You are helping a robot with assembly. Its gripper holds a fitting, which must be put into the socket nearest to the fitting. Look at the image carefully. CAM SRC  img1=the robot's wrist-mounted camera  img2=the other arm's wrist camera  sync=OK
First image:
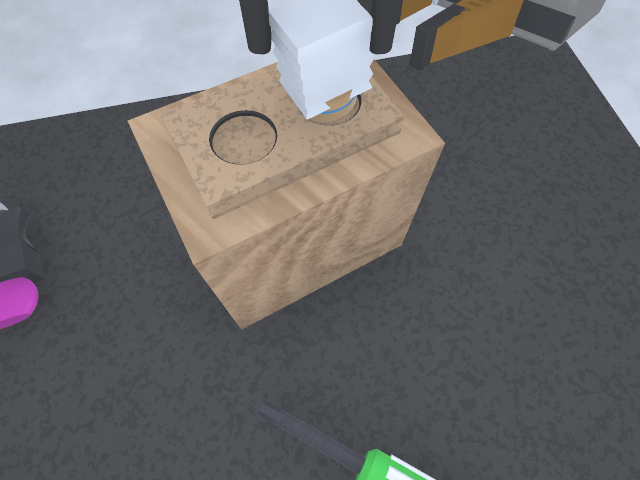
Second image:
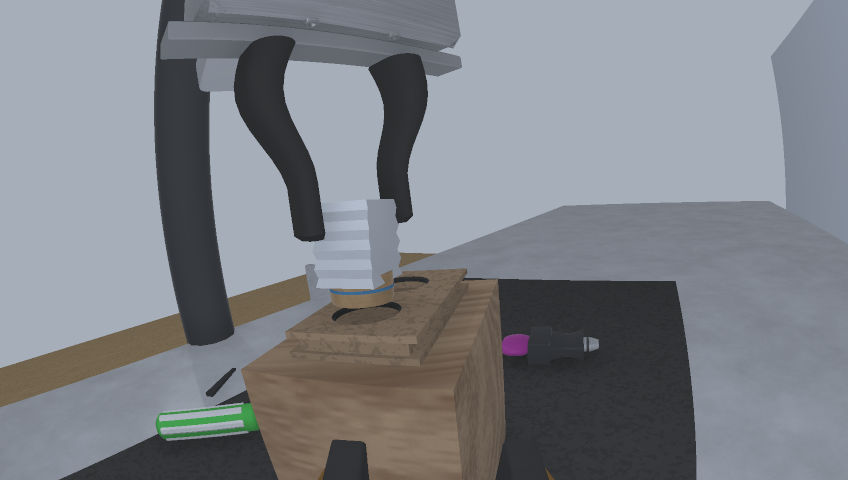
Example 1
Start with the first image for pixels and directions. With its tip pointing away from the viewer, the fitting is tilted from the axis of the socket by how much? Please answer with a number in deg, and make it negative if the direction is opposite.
0.5

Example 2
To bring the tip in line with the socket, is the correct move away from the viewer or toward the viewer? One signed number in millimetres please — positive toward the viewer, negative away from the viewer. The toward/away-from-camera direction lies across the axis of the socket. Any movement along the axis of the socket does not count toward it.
-2.8

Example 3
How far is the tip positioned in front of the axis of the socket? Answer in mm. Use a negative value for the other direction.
2.8

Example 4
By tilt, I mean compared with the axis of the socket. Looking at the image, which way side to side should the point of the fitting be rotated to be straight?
Left
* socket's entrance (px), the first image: (329, 99)
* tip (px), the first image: (326, 98)
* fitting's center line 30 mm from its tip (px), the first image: (320, 28)
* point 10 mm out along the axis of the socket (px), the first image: (329, 79)
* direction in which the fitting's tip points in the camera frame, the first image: [0.08, 0.42, 0.91]
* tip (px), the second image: (363, 300)
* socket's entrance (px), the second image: (366, 312)
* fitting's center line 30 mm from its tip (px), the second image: (356, 216)
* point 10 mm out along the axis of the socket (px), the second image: (362, 284)
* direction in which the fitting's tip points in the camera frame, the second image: [0.06, 0.99, 0.09]
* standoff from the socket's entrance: 3.5 mm
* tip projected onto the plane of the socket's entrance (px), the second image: (364, 309)
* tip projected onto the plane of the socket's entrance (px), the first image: (326, 105)
